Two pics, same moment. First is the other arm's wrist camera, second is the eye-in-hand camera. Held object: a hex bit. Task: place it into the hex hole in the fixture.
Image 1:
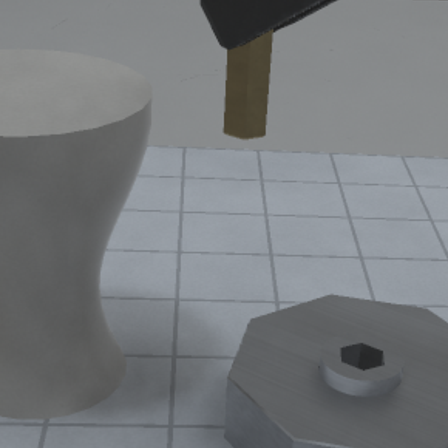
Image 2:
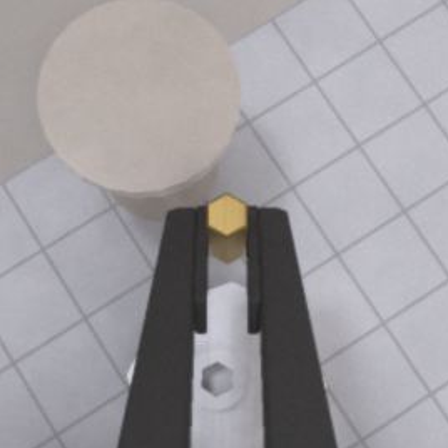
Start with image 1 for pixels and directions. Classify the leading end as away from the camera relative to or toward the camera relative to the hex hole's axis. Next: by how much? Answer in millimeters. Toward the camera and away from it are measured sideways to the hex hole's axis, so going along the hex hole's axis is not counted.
away, 16 mm
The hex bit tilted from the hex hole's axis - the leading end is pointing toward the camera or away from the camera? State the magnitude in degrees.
away, 1°
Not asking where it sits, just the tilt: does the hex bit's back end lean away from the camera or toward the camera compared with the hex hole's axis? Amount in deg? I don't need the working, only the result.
toward, 1°
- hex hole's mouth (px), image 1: [362, 356]
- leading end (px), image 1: [244, 132]
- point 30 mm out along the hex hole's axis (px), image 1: [382, 216]
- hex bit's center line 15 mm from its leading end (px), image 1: [249, 52]
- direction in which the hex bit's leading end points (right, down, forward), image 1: [-0.08, 0.84, 0.54]
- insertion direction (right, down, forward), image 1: [-0.07, 0.84, 0.53]
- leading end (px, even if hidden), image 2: [227, 246]
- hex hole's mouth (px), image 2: [217, 379]
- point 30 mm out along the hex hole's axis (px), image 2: [215, 378]
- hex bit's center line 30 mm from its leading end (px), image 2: [227, 222]
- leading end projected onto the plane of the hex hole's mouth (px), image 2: [227, 268]
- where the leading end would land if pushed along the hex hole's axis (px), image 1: [235, 302]
